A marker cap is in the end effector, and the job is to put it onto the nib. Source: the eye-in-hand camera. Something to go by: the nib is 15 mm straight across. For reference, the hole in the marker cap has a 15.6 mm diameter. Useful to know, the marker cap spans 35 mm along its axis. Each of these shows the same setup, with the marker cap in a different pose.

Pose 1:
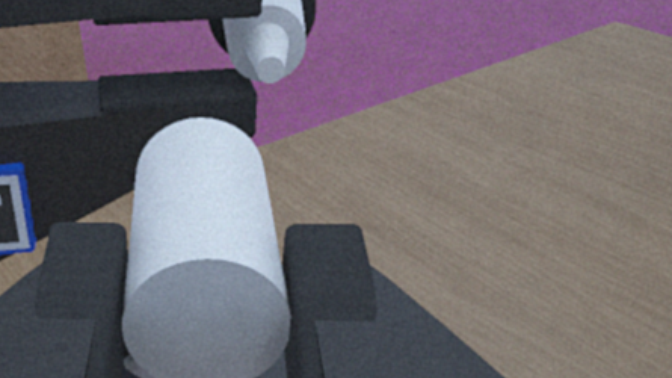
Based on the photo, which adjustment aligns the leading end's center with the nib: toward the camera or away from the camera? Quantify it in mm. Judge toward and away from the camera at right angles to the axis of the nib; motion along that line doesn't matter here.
Toward, 5.1 mm
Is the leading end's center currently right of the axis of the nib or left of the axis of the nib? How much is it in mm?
Left, 11.7 mm
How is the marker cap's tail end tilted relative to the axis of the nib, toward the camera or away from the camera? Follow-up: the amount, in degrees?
Toward, 2 deg
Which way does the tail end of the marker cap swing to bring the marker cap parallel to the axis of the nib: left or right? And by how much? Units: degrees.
Left, 2 deg
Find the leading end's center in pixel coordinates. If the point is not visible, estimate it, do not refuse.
[200, 177]

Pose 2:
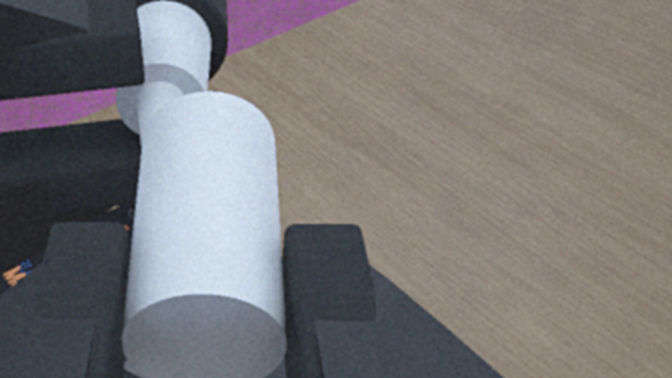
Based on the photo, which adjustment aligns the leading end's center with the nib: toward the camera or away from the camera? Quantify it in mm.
Away, 1.2 mm
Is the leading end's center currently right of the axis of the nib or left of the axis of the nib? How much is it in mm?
Right, 7.1 mm
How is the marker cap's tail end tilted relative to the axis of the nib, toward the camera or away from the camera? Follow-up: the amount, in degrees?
Away, 2 deg
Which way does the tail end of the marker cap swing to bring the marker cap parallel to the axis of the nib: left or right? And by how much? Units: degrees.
Right, 1 deg
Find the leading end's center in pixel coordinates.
[208, 145]

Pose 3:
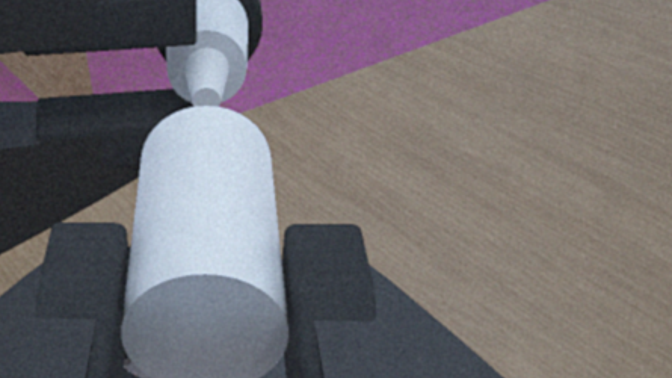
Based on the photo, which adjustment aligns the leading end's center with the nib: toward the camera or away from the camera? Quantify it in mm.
0.0 mm
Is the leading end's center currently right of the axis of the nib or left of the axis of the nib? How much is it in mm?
0.0 mm
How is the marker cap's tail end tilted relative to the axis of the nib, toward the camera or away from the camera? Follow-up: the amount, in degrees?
0 deg
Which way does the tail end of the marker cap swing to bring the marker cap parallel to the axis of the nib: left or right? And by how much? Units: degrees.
0 deg
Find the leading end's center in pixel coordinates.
[205, 163]

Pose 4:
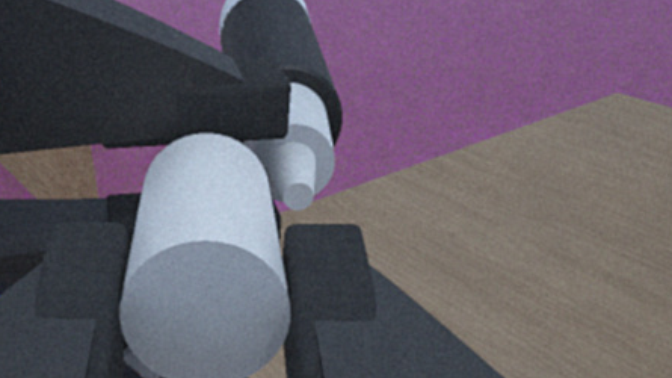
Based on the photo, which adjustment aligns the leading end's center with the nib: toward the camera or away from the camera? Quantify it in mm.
Away, 2.5 mm
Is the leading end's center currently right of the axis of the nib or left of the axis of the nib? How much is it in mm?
Left, 13.3 mm
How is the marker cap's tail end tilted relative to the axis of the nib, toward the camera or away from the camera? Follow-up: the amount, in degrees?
Toward, 5 deg
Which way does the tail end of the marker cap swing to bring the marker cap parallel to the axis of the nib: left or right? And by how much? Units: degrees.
Left, 1 deg
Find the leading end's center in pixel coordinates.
[205, 194]

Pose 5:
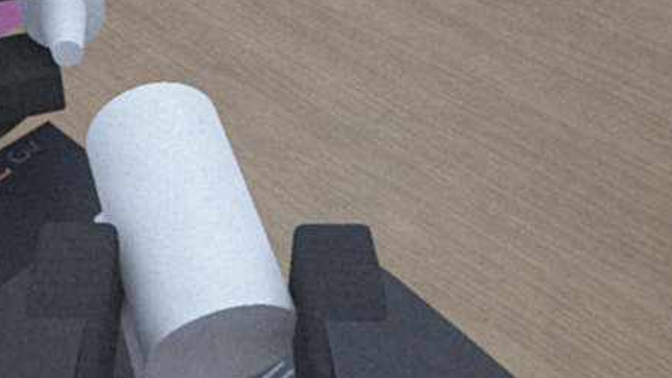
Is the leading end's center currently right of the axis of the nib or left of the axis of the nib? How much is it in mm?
Right, 9.9 mm
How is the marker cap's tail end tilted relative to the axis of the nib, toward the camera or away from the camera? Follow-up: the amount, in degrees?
Away, 5 deg
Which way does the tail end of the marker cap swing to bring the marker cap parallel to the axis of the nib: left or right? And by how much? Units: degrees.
Left, 5 deg
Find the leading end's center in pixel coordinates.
[152, 134]
